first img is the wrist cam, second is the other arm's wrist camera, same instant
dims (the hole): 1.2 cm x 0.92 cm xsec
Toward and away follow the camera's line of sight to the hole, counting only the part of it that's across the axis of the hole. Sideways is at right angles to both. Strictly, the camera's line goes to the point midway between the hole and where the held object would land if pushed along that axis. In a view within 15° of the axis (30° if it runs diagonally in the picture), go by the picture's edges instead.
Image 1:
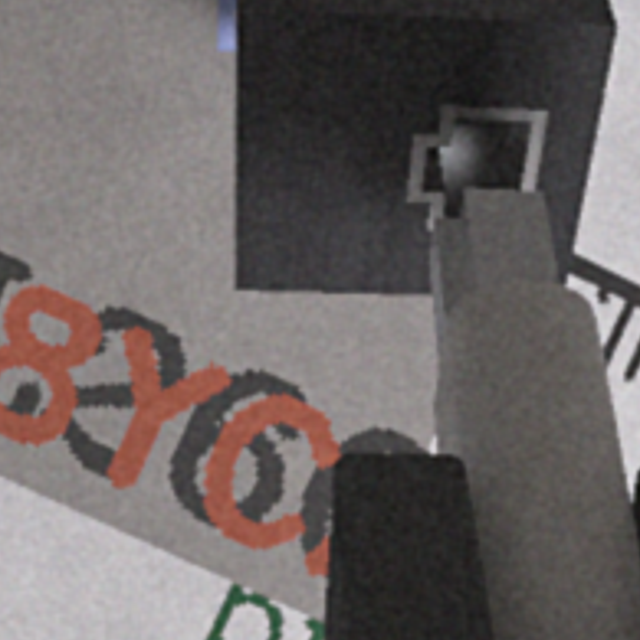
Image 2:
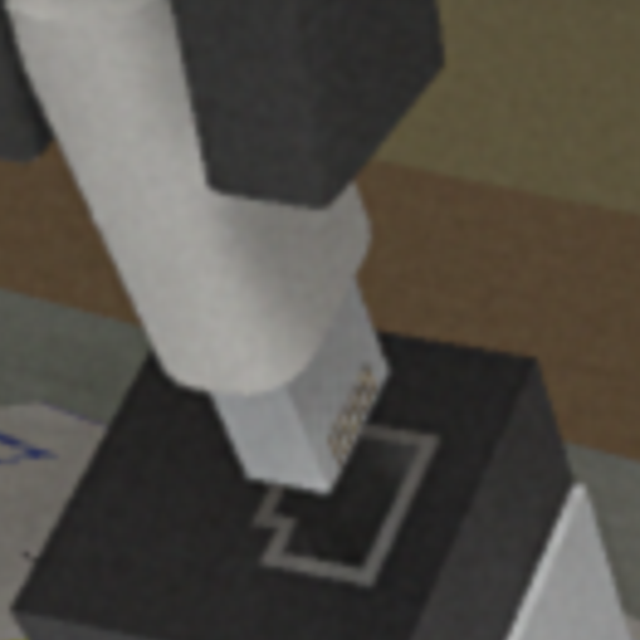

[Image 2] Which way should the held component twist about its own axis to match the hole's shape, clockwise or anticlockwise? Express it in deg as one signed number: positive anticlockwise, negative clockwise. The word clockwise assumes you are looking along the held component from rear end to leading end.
0

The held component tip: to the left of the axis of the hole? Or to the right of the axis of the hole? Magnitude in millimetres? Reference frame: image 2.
left, 0.1 mm

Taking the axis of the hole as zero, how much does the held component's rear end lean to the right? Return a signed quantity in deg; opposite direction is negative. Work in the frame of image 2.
0
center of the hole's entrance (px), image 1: [486, 171]
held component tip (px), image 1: [495, 240]
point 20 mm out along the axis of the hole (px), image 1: [507, 324]
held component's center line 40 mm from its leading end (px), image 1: [544, 621]
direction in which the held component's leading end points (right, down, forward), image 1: [0.02, -0.75, 0.67]
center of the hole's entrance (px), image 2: [351, 500]
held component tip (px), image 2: [319, 425]
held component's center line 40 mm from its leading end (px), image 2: [164, 39]
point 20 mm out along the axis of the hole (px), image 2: [284, 335]
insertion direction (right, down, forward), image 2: [0.14, 0.58, 0.80]
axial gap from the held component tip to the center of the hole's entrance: 9.4 mm
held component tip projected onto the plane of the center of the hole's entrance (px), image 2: [350, 500]
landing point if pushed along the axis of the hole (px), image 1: [485, 172]
